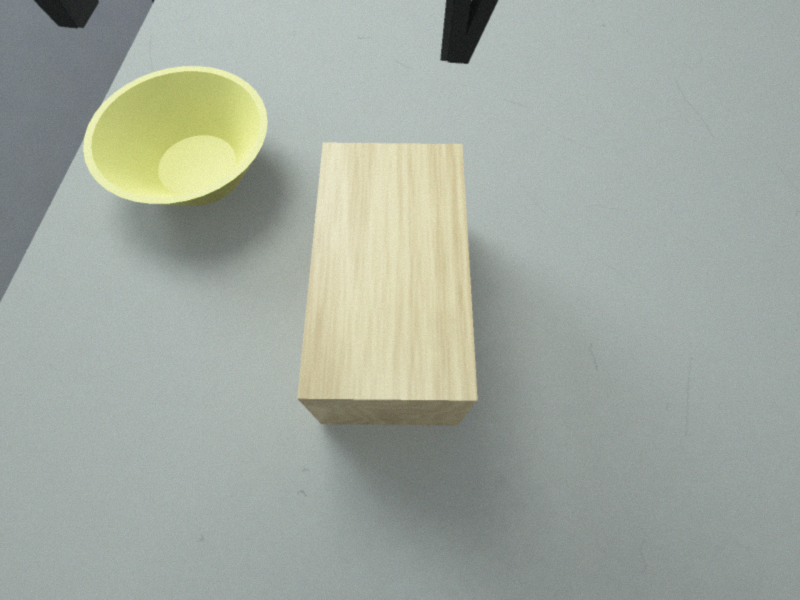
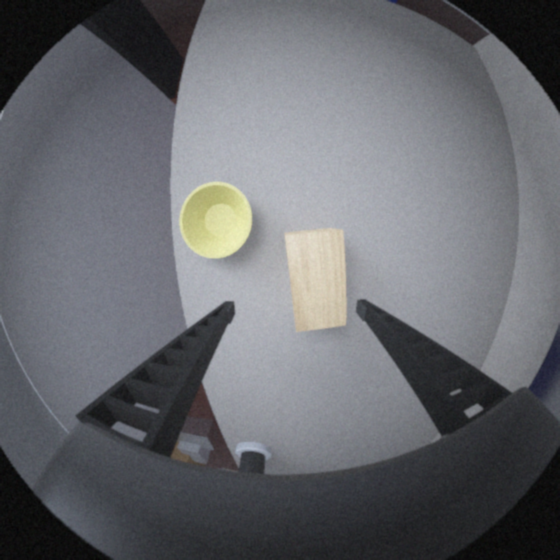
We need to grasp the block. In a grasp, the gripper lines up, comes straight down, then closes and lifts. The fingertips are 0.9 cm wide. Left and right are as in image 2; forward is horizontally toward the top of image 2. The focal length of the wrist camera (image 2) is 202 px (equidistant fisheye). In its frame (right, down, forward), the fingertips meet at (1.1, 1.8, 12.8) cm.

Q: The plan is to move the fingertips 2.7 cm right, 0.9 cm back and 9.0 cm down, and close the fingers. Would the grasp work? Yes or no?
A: Yes

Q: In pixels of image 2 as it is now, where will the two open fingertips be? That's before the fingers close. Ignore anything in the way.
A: (278, 281) and (349, 280)

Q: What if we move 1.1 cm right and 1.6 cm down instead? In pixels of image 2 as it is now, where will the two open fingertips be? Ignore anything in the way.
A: (254, 298) and (362, 296)

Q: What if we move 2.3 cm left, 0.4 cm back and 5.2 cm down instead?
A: (223, 287) and (311, 287)
